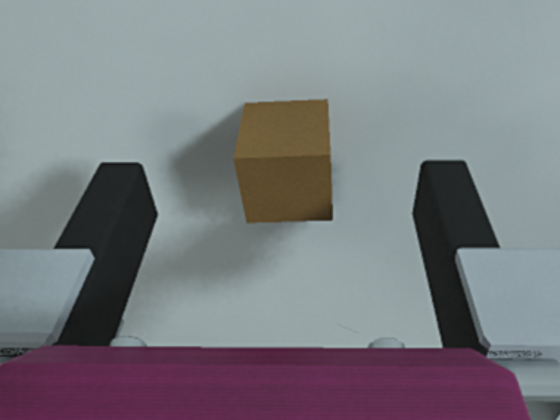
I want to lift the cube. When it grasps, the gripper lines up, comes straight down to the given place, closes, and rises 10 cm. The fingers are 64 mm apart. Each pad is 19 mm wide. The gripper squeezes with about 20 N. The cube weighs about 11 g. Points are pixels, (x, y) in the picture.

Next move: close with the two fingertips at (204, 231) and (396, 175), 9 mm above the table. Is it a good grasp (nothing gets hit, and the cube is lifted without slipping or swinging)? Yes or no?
No
